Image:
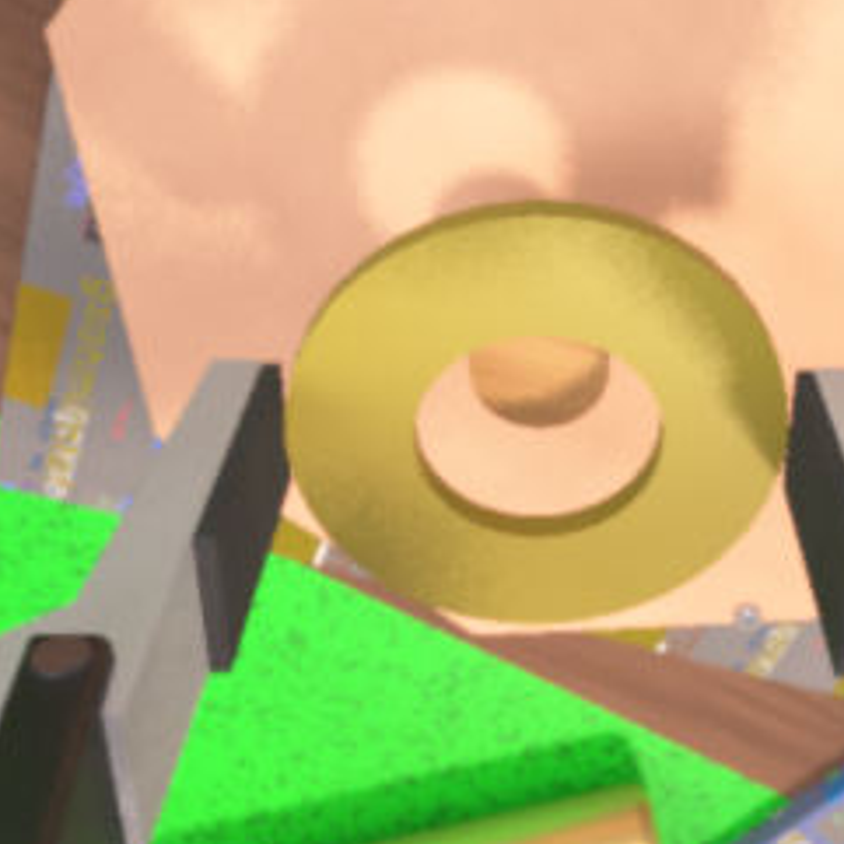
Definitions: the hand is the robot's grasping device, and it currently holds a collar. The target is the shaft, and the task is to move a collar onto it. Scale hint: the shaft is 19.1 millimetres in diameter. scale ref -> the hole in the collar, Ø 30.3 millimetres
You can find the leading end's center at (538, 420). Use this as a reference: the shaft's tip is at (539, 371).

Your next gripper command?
It's lined up and straight, so push it straight on.
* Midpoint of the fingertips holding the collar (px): (539, 425)
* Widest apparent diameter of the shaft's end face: 140 px
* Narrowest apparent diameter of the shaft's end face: 116 px
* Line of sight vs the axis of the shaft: 33°
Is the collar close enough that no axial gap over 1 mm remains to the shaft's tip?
No
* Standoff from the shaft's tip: 16.8 mm
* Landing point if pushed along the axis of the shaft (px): (539, 348)
